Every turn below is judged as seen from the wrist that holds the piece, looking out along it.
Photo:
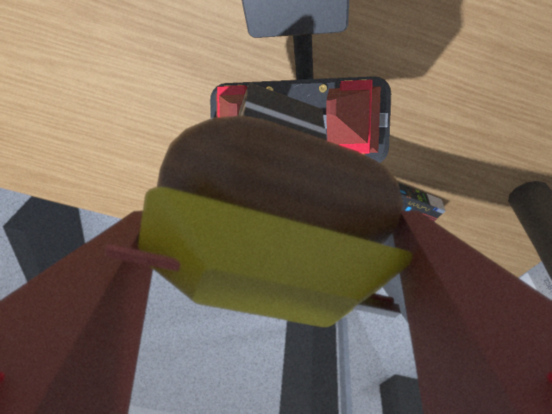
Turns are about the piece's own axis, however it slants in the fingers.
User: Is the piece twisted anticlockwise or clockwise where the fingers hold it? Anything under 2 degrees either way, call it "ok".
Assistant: Clockwise

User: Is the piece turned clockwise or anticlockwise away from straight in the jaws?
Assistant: Clockwise
